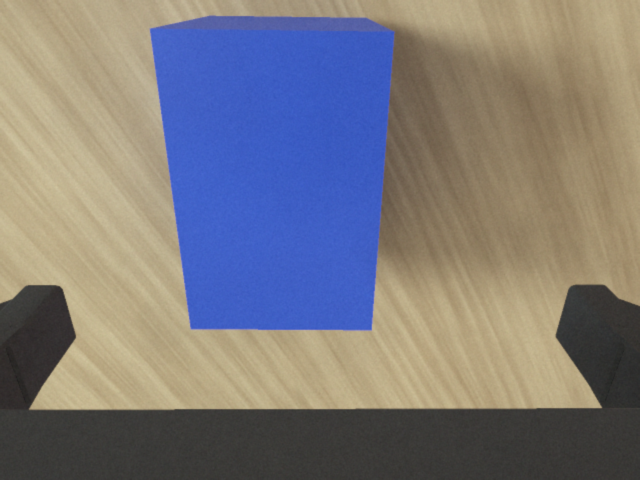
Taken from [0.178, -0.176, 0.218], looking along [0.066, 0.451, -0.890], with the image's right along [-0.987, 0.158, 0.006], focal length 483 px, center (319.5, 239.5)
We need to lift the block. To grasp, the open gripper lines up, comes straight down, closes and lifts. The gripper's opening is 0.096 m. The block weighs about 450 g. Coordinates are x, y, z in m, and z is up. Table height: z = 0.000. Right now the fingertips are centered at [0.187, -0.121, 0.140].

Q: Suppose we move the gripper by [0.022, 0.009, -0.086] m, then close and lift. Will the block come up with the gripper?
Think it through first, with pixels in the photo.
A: Open fingertips: [130, 200] and [393, 200]
Their height above the table: 0.054 m
Way in: clear.
The fingers overlap it by 0.026 m from their tips.
Width at the pads: 0.064 m
Once gripped, the pads press on it head-on.
Weight: about 450 g
Center of mass: [285, 162], 0.011 m horizontally from the middle of where it's gripped
The pads can hold that.
Answer: Yes
